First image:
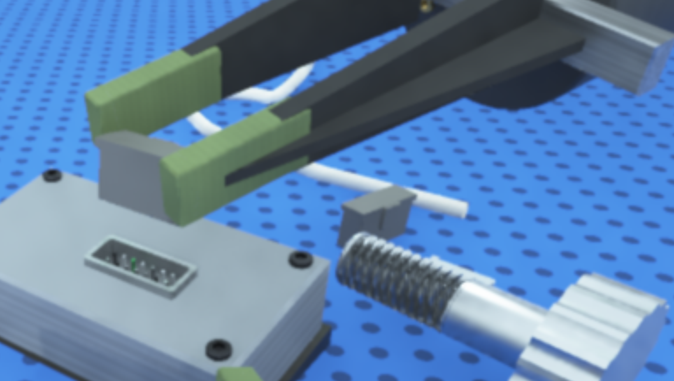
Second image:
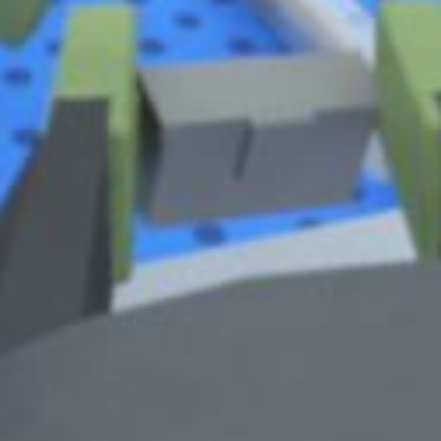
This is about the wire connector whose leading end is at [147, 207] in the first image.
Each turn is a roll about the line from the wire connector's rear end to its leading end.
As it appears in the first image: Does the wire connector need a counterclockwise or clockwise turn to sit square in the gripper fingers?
clockwise
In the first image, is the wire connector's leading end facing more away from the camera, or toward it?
away
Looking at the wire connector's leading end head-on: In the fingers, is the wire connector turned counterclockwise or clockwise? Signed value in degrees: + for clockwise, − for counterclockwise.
+19
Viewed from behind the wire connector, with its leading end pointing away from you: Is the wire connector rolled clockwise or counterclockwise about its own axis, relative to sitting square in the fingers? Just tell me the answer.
counterclockwise
